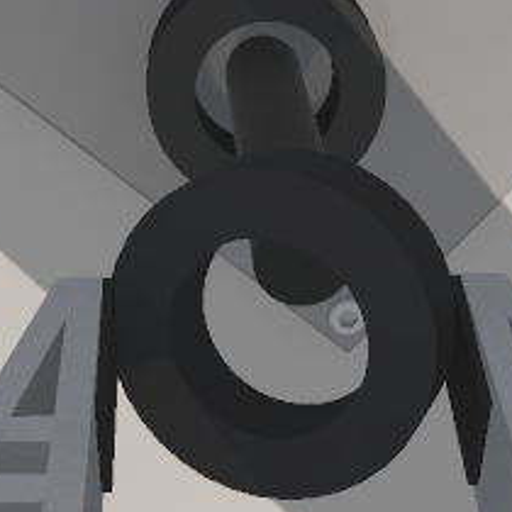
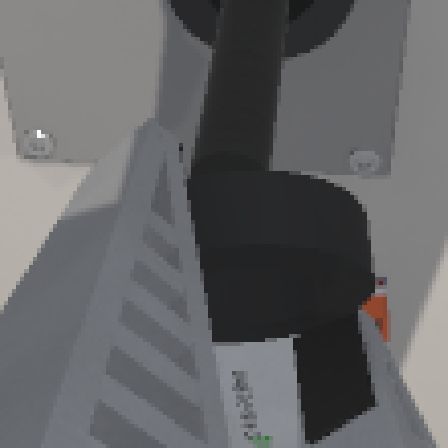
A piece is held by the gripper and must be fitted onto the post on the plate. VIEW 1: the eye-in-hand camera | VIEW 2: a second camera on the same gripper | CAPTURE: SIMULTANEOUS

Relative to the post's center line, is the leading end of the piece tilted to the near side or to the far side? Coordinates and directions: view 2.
near side
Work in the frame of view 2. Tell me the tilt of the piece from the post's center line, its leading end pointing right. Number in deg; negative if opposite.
-11
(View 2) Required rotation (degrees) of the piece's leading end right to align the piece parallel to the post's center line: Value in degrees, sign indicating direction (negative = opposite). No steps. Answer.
+11
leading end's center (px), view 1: (296, 311)
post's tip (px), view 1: (303, 260)
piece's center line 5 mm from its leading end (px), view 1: (280, 326)
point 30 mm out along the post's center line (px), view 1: (334, 405)
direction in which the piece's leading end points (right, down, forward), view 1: [0.31, -0.37, 0.87]
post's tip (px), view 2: (228, 183)
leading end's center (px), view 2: (237, 230)
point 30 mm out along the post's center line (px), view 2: (203, 349)
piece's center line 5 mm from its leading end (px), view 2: (239, 266)
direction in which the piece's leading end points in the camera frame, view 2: [-0.07, -0.94, 0.33]
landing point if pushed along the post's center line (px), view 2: (243, 185)
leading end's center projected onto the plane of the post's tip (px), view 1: (288, 272)
